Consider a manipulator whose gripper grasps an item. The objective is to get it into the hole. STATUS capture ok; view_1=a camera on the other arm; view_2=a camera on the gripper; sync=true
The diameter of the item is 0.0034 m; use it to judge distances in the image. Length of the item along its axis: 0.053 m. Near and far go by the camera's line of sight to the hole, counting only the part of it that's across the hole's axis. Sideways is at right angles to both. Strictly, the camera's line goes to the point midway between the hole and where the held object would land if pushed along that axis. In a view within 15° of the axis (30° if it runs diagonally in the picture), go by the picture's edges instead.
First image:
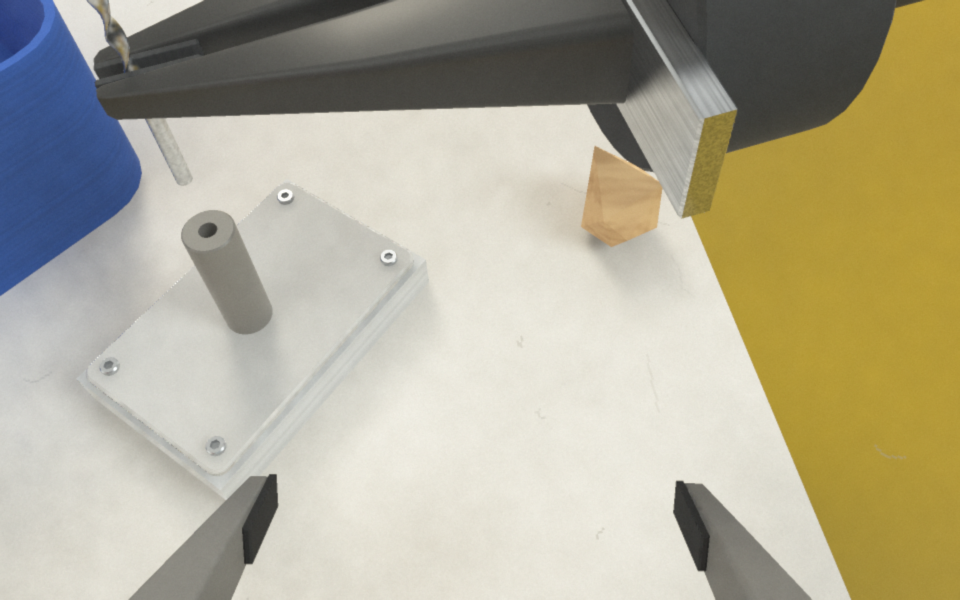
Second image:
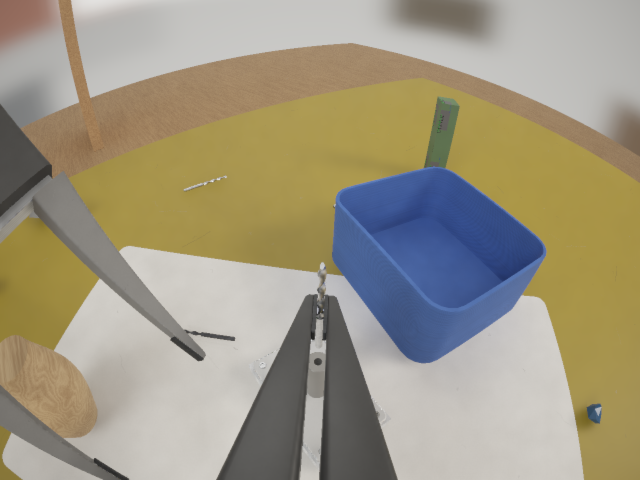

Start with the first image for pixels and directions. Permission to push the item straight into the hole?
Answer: Yes. It's lined up and straight, so push it straight in.
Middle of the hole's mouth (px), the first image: (207, 230)
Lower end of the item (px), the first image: (184, 180)
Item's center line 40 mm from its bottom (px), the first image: (107, 20)
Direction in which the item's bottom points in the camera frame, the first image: [0.03, 0.54, 0.84]
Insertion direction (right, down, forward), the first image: [0.03, 0.54, 0.84]
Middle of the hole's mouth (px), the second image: (318, 361)
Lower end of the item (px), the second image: (318, 345)
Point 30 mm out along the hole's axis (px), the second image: (319, 329)
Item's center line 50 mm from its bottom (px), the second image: (322, 271)
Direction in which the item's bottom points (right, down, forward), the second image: [-0.01, 0.73, 0.68]
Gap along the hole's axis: 17 mm
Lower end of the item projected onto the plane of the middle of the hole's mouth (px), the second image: (317, 362)
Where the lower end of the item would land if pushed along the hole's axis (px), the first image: (209, 229)
